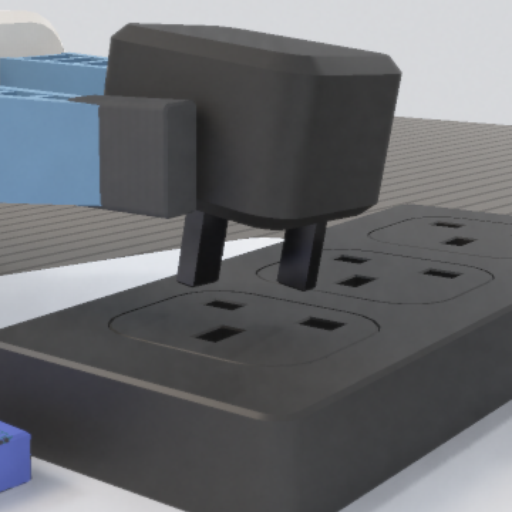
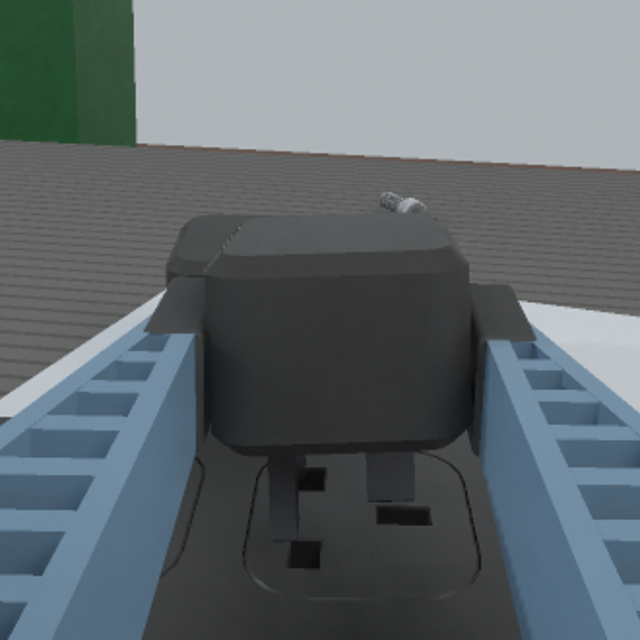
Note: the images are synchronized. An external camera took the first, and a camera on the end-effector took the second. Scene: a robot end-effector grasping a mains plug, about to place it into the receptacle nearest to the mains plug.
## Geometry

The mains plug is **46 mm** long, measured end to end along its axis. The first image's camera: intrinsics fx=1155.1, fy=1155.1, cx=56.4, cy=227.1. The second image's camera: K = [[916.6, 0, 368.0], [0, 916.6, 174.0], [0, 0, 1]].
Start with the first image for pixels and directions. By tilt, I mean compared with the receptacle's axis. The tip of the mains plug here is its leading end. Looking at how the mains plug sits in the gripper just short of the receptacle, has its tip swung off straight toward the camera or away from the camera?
Its tip has swung 2° away from the camera.

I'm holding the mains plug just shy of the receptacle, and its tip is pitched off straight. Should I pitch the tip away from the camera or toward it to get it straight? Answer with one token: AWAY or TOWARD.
TOWARD

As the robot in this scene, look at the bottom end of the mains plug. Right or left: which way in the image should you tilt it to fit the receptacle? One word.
right

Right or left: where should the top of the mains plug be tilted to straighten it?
left

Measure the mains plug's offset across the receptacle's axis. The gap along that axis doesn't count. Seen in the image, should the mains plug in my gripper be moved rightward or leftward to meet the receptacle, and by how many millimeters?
Rightward, 4 mm

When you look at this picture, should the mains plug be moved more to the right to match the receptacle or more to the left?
right

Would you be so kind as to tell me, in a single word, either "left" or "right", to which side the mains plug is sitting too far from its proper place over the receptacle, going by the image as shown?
left

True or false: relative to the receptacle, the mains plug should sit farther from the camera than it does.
False

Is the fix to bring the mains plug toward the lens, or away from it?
Toward the lens, 6 mm.
